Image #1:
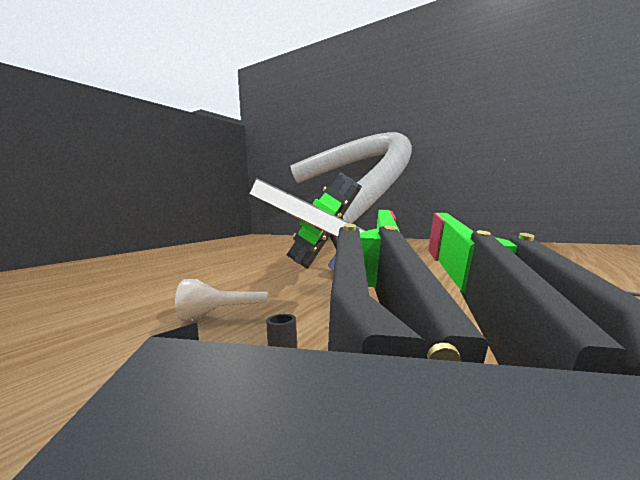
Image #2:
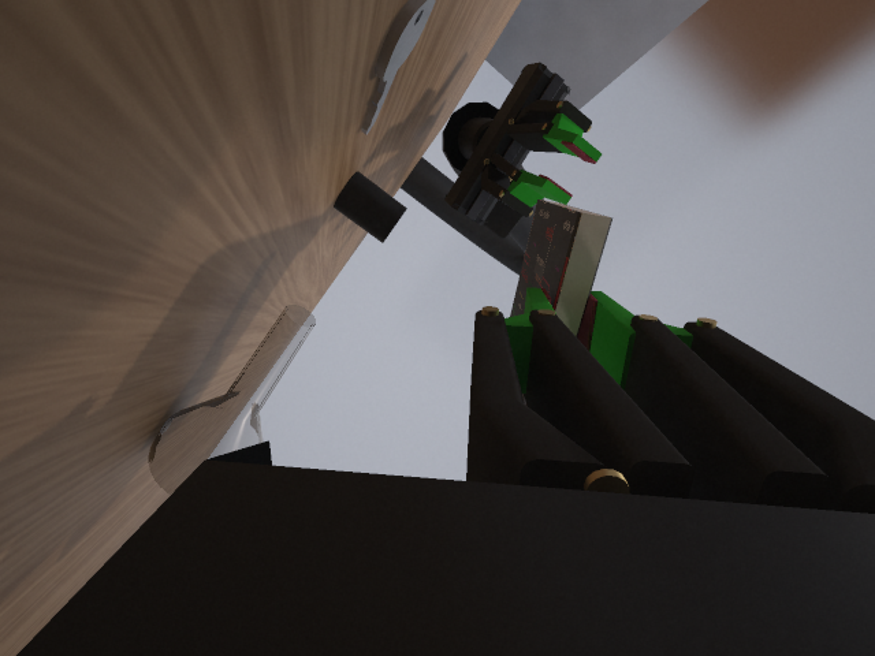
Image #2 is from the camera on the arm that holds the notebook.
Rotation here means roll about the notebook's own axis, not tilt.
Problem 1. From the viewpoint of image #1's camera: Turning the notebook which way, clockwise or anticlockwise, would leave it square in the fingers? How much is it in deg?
clockwise, 7.6 degrees

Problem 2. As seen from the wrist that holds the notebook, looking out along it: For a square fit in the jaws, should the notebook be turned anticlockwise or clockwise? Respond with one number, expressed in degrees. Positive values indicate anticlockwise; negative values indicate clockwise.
7.6

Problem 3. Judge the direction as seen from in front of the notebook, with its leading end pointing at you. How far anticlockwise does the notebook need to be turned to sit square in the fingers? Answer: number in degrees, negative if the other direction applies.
-7.6

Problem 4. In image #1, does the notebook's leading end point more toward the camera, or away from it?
toward

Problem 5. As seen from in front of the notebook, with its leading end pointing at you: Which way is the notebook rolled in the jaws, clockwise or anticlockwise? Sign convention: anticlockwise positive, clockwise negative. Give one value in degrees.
7.6
